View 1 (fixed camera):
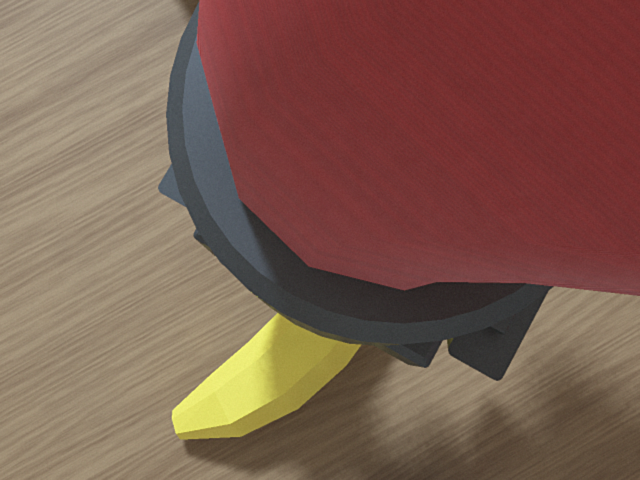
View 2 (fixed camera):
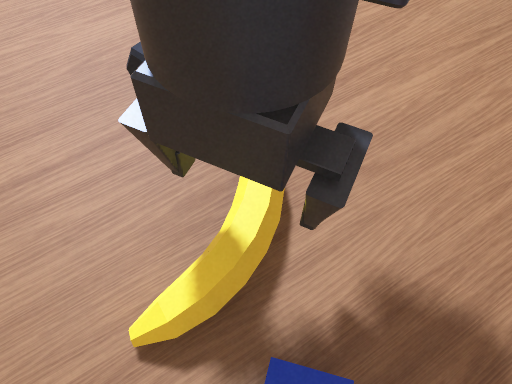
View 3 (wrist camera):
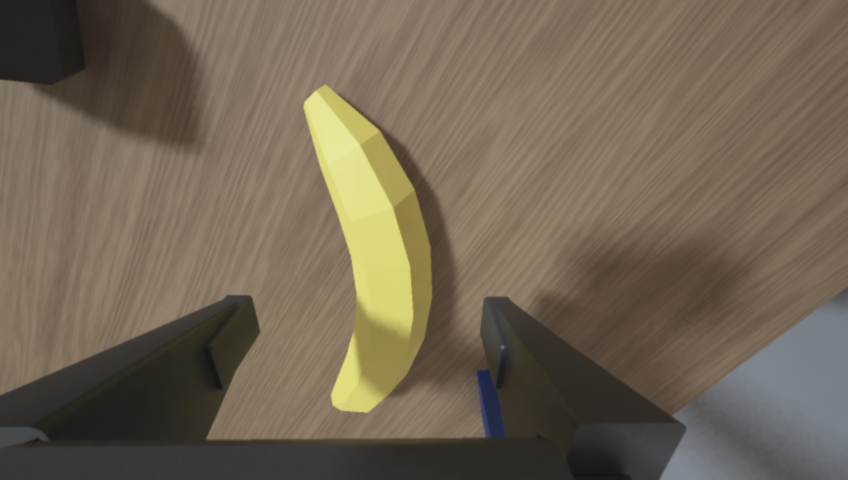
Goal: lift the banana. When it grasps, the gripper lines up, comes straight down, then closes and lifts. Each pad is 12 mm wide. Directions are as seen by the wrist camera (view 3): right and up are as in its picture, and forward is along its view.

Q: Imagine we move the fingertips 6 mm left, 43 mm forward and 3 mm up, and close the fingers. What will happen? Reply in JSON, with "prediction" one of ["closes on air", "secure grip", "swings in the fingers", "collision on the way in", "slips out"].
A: {"prediction": "secure grip"}

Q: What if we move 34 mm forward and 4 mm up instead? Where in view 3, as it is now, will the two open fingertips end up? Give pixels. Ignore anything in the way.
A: [299, 285] and [466, 286]

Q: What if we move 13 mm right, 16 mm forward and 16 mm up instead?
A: [316, 260] and [510, 261]
